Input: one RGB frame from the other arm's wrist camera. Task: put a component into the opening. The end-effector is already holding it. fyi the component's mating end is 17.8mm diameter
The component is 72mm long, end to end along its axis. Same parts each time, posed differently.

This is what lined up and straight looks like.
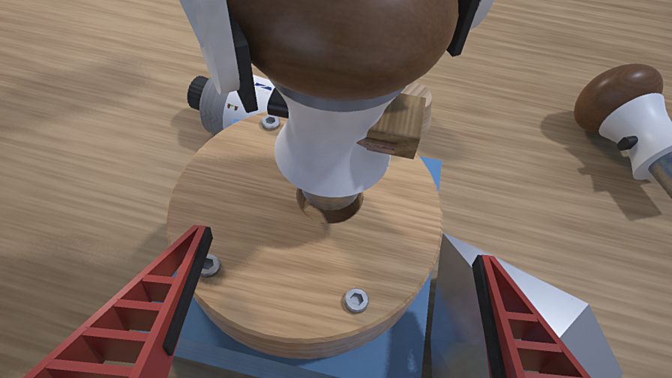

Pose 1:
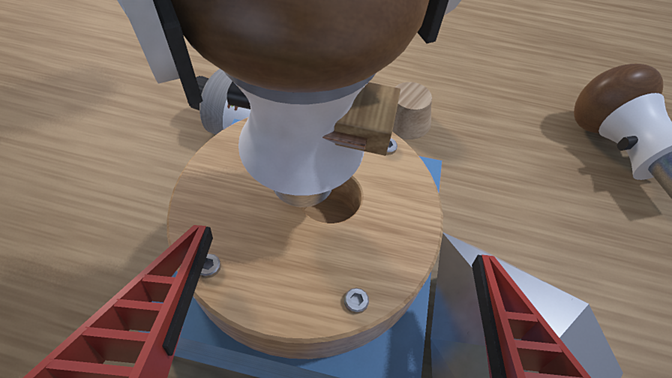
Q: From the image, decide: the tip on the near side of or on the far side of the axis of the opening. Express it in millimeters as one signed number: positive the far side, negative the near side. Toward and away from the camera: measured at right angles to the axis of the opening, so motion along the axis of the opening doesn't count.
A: -3.1
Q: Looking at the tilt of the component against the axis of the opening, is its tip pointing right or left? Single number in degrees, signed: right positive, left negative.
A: -1
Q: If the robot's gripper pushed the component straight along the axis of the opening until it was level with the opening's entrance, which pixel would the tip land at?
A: (303, 202)

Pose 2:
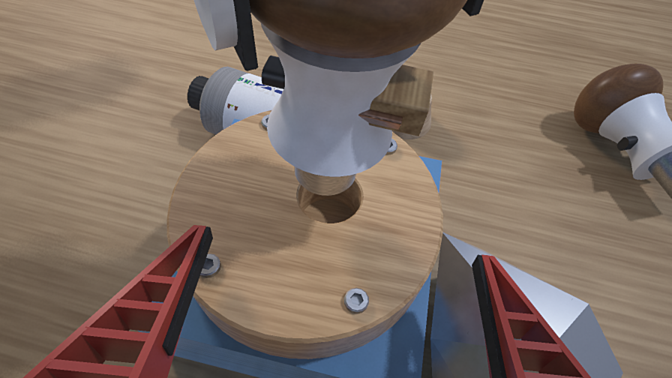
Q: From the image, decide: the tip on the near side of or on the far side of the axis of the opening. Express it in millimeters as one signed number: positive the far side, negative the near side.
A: -0.9
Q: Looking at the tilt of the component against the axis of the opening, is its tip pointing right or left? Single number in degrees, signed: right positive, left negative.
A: -3
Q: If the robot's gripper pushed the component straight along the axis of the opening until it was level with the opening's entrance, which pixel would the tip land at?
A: (324, 196)

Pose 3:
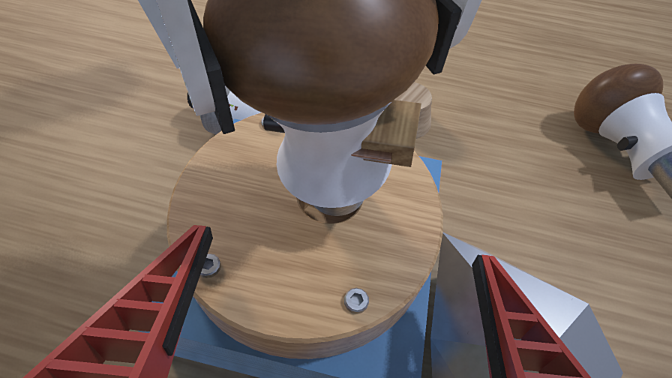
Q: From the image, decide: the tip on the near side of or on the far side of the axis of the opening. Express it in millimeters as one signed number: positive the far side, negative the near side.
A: -0.6
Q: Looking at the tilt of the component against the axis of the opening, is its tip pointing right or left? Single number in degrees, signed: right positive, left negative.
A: 6
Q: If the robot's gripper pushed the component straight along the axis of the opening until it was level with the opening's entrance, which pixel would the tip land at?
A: (337, 196)

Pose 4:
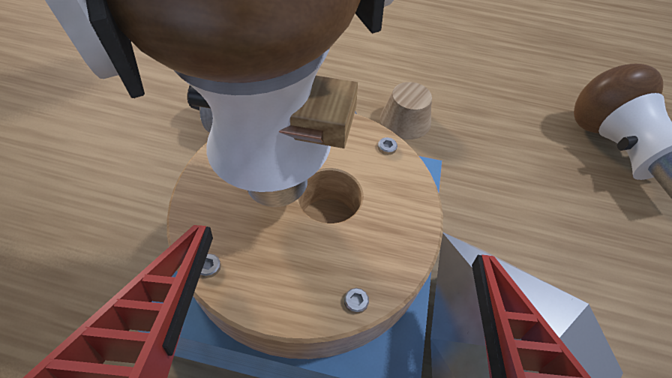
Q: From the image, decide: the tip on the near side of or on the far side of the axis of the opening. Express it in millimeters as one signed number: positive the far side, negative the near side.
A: -1.7
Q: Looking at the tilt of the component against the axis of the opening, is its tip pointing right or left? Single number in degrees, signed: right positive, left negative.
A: 2
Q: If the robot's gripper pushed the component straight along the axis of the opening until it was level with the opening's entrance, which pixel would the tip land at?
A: (279, 200)

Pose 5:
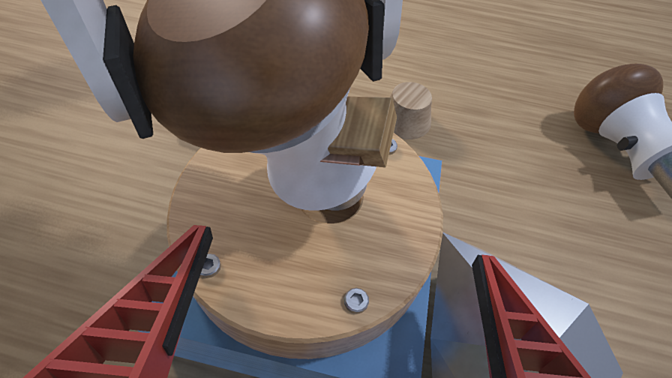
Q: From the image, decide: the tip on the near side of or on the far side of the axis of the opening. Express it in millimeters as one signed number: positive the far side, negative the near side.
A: 0.5
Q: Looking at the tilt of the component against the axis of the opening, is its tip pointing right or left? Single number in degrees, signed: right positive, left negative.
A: 18
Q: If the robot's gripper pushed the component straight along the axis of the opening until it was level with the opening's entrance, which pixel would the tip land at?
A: (338, 194)

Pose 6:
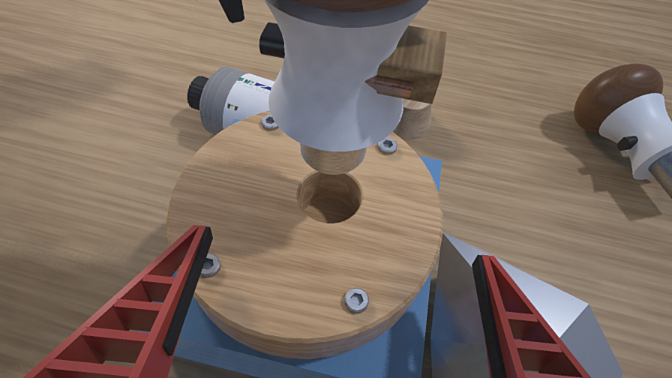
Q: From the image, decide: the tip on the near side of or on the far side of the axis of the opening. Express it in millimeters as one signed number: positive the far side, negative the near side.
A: 0.0
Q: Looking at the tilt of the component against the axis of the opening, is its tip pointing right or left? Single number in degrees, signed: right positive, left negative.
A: 0
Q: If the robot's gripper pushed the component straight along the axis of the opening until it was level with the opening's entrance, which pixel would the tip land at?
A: (330, 194)

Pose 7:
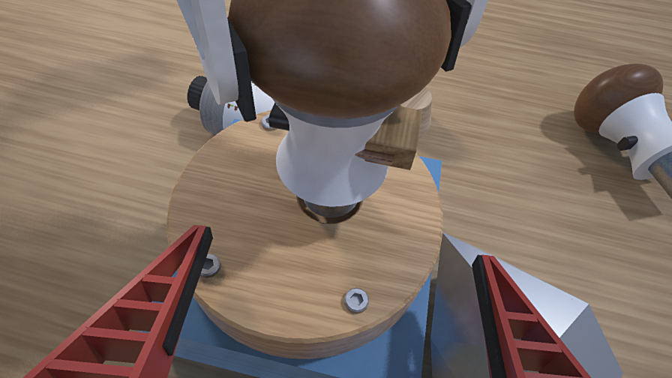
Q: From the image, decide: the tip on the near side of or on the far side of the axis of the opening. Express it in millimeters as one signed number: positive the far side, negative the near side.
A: 0.0
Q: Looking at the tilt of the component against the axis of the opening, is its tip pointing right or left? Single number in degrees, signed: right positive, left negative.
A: 0
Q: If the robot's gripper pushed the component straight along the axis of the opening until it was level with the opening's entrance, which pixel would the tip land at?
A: (330, 194)
